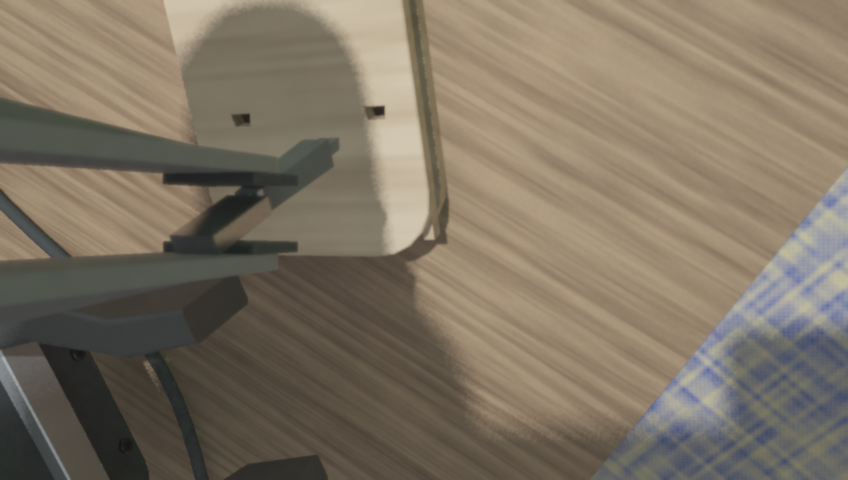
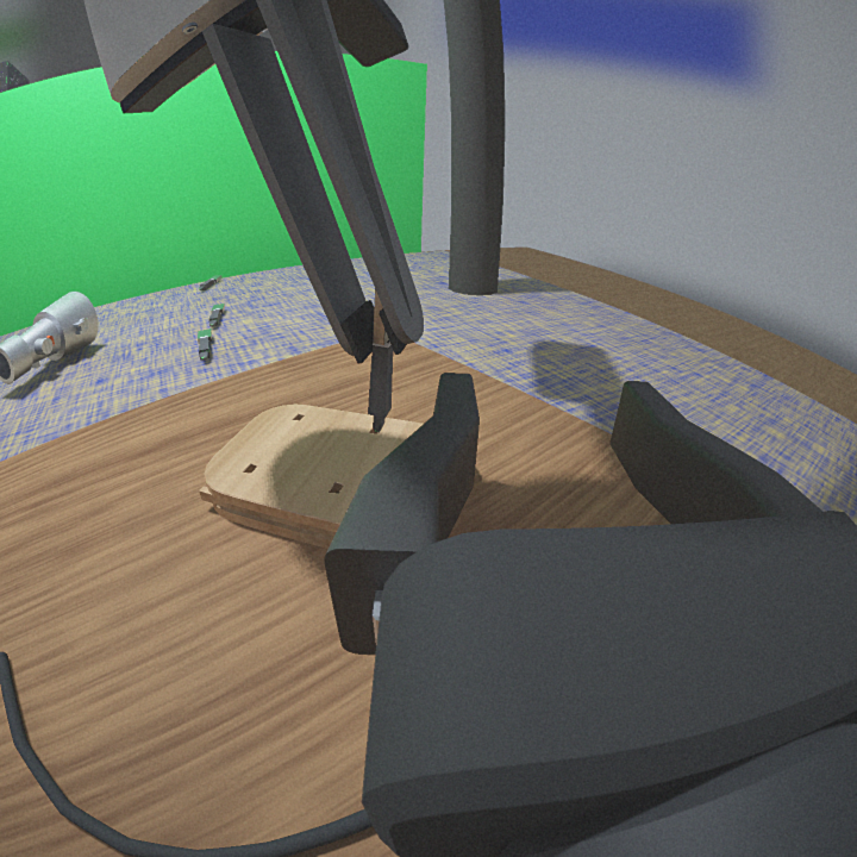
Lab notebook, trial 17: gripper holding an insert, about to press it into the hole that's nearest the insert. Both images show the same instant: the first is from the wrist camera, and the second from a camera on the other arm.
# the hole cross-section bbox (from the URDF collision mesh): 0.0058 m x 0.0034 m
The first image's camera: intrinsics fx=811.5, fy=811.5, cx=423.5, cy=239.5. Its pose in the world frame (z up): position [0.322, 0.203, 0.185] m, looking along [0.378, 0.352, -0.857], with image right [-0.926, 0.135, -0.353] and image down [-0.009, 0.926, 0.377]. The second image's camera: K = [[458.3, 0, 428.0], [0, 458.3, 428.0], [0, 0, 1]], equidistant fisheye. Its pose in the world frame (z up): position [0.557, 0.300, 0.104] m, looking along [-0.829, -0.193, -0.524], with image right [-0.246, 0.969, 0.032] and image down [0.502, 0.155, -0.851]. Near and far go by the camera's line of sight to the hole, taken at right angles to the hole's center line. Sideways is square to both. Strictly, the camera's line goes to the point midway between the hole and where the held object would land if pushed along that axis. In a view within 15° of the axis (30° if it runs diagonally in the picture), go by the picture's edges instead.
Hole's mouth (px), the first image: (375, 113)
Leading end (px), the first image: (335, 140)
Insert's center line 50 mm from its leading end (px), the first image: (217, 228)
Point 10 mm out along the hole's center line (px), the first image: (357, 123)
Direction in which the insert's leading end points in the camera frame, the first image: [0.38, -0.45, 0.81]
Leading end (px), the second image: (378, 431)
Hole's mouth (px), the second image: (375, 429)
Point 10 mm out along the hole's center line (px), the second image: (374, 408)
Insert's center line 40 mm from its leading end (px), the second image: (383, 334)
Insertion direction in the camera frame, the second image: [-0.03, 0.85, 0.52]
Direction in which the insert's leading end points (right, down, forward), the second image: [-0.10, 0.81, 0.57]
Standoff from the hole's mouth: 6 mm
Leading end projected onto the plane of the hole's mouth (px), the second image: (379, 443)
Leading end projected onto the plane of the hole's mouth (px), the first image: (345, 133)
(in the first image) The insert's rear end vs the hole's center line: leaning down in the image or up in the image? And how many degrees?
Down, 3 degrees
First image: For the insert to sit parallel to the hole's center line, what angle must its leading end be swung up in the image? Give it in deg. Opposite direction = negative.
-3
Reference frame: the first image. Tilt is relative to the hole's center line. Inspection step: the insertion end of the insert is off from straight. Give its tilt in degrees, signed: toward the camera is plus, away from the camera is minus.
4°
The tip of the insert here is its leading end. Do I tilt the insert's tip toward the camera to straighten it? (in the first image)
No.
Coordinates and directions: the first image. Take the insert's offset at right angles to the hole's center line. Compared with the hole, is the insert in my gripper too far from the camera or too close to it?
It's too far from the camera.
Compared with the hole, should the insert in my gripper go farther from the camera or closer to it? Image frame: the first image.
It should go closer to the camera.
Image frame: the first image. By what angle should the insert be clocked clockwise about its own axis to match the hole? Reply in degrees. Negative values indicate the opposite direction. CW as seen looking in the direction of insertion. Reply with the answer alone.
0
